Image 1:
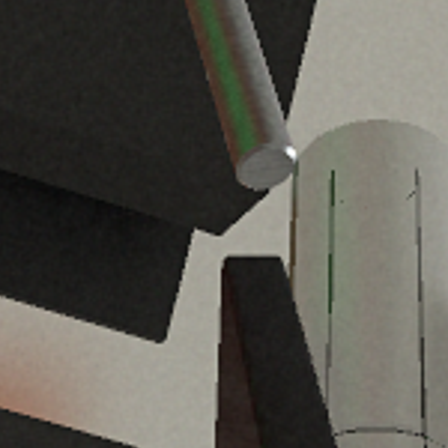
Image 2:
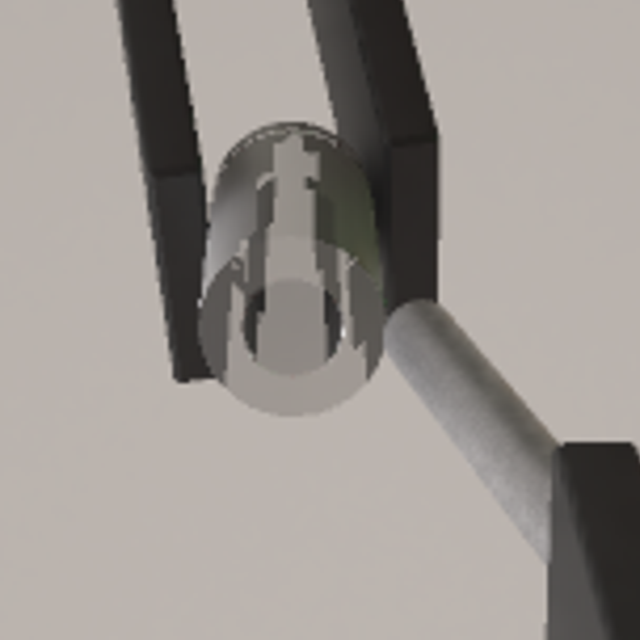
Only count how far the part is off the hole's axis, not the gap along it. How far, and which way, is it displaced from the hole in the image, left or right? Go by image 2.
8 mm right
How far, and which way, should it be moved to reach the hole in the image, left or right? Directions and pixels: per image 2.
8 mm left
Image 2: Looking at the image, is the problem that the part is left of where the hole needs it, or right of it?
It's right of it.
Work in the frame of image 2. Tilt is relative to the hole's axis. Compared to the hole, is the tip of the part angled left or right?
Left.
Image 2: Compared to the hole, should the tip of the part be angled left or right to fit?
Right.
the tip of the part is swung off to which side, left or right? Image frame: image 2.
left
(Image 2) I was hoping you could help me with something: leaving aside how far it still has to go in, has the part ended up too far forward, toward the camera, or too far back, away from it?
back
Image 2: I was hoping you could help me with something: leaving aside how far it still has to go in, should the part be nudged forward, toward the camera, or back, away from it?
forward
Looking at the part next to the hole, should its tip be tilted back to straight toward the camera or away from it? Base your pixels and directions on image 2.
Its tip should be tilted back away from the camera.
